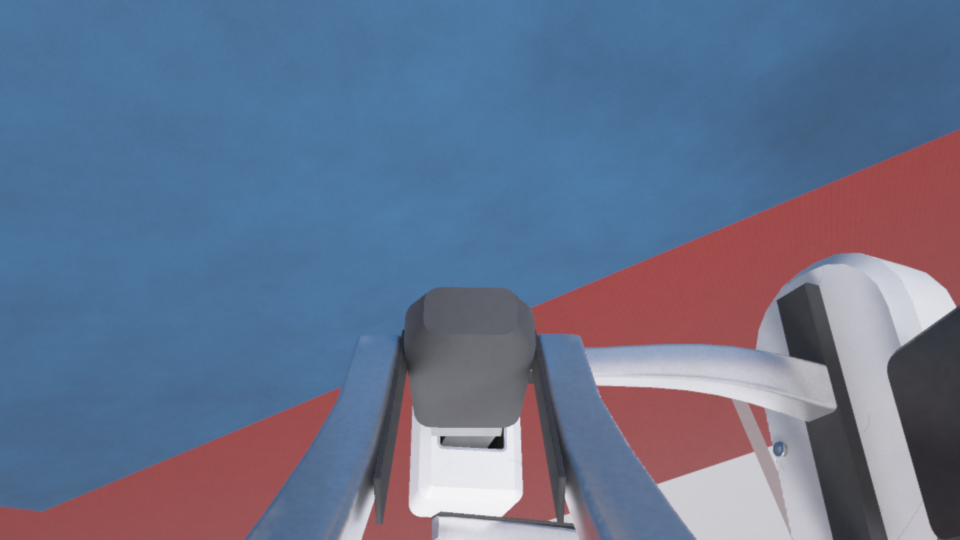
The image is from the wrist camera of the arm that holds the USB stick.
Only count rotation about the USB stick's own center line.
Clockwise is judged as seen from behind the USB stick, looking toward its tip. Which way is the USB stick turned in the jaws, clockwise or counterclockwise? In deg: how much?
0°

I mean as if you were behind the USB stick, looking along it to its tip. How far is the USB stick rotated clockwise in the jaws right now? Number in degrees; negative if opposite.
0
